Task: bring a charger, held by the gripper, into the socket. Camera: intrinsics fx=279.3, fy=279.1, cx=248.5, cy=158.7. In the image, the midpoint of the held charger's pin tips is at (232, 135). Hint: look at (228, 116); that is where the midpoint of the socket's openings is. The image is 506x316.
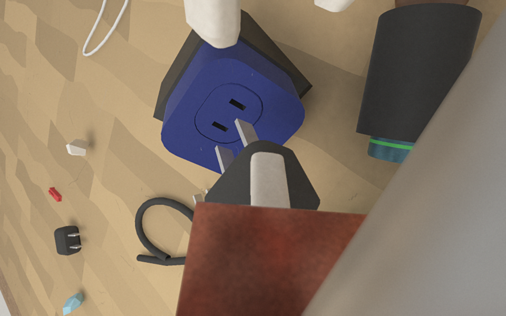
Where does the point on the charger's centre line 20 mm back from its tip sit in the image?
(248, 178)

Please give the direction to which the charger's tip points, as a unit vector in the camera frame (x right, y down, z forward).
[-0.27, -0.70, 0.66]

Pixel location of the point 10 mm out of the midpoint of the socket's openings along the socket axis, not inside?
(230, 131)

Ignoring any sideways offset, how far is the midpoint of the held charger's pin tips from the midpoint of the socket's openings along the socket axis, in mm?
18.8 mm

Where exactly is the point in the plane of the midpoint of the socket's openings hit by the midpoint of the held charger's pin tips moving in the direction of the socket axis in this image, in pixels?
(229, 105)

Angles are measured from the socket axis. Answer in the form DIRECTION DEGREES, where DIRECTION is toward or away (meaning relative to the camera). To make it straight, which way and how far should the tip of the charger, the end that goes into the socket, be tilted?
away 3

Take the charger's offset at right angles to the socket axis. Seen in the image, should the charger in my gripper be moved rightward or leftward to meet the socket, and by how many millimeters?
Leftward, 0.8 mm

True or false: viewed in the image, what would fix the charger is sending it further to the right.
False

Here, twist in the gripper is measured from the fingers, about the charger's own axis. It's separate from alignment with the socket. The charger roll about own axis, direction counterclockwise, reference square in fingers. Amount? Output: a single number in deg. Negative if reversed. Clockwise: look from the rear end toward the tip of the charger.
-28

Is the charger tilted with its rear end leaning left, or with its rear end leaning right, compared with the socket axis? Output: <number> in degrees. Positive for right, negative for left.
10

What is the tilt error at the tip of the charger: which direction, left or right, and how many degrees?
Left, 10°

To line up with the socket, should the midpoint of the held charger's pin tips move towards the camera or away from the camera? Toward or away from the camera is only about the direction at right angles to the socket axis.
away

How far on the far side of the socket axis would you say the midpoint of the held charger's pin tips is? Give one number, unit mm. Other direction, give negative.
-4.7
